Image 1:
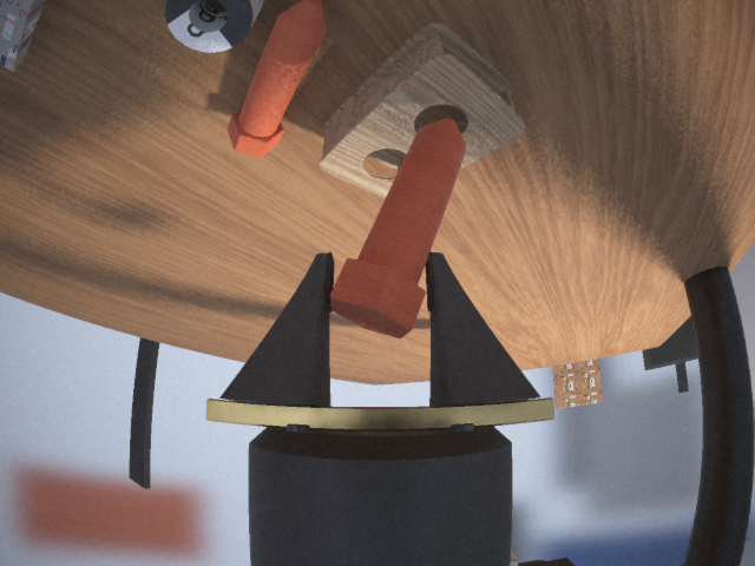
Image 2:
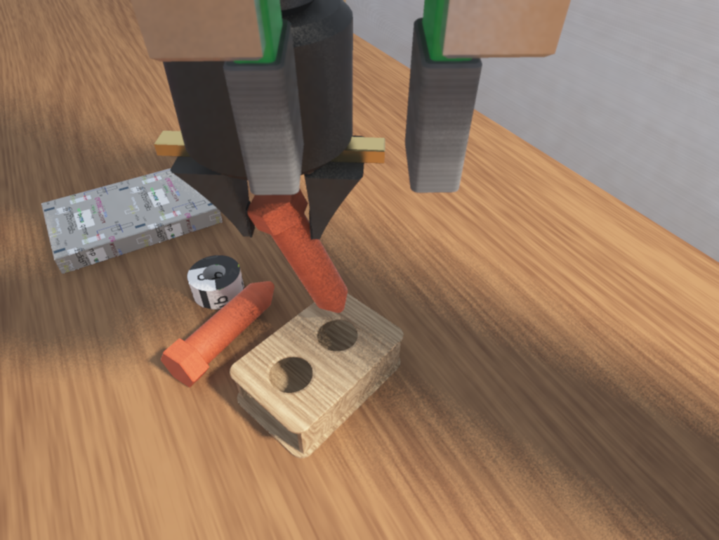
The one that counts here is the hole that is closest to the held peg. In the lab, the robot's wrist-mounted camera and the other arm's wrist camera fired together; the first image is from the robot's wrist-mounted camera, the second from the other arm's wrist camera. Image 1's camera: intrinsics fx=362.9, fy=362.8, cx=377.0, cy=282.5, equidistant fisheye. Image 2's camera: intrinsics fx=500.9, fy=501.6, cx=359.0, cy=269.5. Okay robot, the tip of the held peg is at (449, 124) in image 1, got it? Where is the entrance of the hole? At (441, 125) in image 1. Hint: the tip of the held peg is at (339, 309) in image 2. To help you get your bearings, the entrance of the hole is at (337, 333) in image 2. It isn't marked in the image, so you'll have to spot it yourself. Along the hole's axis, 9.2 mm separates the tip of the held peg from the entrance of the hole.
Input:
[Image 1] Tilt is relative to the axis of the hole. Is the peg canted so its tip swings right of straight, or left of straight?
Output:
Right

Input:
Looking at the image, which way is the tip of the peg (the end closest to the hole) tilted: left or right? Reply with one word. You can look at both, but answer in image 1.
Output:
right

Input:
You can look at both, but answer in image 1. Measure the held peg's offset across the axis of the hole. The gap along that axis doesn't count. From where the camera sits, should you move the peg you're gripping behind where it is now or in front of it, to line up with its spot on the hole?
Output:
Behind

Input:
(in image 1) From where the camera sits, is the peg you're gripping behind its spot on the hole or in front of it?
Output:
In front

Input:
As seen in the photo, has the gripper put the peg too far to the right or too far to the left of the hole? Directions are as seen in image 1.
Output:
It has put it too far to the right.

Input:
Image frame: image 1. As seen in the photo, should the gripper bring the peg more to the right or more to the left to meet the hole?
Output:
It should bring it more to the left.

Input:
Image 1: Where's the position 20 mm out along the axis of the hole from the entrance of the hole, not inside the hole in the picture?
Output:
(447, 162)

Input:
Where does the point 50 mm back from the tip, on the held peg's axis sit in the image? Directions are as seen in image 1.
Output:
(403, 233)

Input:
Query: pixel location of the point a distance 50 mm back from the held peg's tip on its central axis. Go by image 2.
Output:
(299, 242)

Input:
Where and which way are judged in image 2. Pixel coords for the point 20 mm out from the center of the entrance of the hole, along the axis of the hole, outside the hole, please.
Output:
(336, 309)

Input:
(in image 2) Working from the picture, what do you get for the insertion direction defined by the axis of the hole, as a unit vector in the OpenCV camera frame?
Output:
[-0.01, 0.72, 0.69]

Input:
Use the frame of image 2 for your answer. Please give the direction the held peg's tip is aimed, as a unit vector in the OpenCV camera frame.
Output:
[0.36, 0.68, 0.64]

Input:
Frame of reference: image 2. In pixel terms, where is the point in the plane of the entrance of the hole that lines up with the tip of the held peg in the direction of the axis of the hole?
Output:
(339, 320)

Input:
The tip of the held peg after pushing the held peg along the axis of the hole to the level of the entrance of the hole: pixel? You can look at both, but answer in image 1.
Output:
(446, 108)

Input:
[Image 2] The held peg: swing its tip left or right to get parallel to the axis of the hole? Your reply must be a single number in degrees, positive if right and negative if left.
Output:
-21.7

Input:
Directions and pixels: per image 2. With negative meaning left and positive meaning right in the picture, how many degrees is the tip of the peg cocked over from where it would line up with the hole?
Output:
21.7°
